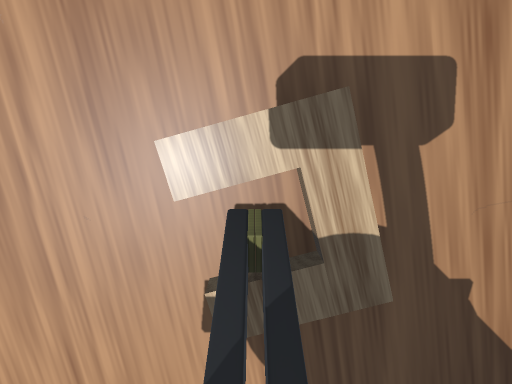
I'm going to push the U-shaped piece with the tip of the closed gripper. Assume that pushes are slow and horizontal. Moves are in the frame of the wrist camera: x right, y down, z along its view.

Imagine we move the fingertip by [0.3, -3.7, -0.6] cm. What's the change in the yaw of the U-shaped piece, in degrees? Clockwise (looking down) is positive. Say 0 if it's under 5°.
16
